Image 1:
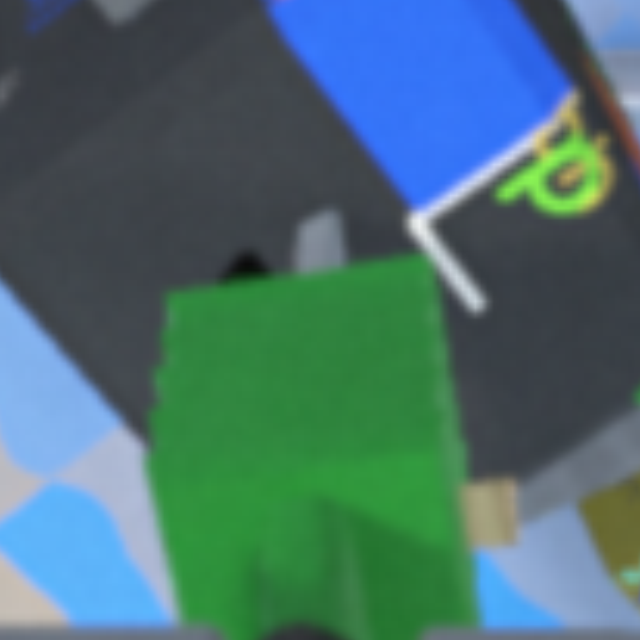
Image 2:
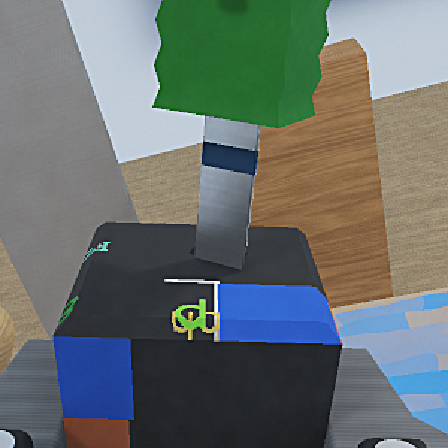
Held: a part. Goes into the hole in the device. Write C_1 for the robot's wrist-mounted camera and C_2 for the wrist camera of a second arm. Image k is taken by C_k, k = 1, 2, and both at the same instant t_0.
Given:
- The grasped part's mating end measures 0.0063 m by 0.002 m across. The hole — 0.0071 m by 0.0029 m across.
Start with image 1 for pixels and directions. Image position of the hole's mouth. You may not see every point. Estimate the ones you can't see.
(270, 315)
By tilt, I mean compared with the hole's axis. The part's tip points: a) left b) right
b
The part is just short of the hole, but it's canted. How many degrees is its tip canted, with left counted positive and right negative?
-4°
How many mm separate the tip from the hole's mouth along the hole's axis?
0.3 mm
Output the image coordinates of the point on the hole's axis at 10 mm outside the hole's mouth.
(282, 404)
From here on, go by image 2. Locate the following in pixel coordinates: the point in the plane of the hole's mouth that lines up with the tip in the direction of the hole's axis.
(221, 263)
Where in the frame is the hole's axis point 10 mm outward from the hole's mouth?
(222, 167)
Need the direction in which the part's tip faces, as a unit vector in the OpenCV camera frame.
[-0.09, 0.86, 0.51]
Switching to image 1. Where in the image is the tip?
(326, 271)
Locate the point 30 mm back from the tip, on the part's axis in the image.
(323, 574)
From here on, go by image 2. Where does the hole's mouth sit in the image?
(218, 250)
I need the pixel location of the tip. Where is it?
(221, 261)
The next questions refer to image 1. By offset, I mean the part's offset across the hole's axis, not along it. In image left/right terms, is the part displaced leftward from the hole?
No
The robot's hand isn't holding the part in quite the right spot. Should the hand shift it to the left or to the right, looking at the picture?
It should shift it to the left.
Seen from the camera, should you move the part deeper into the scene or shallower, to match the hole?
Deeper
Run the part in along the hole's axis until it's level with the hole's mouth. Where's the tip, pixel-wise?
(325, 269)
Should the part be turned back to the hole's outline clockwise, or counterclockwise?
counterclockwise
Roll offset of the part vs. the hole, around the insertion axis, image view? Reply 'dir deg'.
cw 26
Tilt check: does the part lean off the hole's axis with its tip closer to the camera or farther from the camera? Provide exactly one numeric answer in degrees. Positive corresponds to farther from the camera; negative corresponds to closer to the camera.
1
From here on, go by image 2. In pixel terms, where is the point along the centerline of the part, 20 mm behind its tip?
(240, 72)
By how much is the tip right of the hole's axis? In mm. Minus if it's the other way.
0.4
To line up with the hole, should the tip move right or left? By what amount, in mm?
left, 0.4 mm
